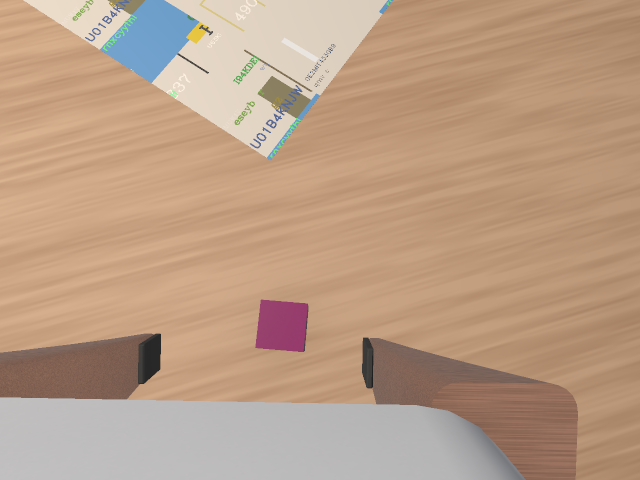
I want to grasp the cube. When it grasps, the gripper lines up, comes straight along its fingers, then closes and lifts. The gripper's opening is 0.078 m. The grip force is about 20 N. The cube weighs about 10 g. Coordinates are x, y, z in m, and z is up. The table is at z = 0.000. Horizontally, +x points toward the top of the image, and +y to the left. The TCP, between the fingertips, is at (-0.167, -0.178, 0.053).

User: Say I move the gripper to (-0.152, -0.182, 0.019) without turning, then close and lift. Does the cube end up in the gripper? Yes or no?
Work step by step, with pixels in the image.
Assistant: Open fingertips: (199, 317) and (363, 320)
Their height above the table: 0.019 m
Way in: clear.
The fingers overlap it by 0.006 m from their tips.
Width at the pads: 0.022 m
Once gripped, the pads press on it head-on.
Weight: about 10 g
Center of mass: (283, 326)
The pads can hold that.
Answer: Yes

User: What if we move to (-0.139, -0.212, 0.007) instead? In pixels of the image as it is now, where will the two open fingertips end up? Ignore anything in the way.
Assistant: (264, 293) and (417, 296)

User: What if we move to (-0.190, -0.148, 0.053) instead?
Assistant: (76, 417) and (285, 421)

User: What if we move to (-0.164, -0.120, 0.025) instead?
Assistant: (56, 343) and (228, 347)

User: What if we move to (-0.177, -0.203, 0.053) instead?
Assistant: (225, 378) and (429, 382)

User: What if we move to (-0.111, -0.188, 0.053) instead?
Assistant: (197, 213) and (384, 216)

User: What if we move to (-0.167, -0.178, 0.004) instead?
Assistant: (196, 348) and (352, 351)

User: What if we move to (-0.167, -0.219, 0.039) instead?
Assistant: (272, 350) and (457, 353)
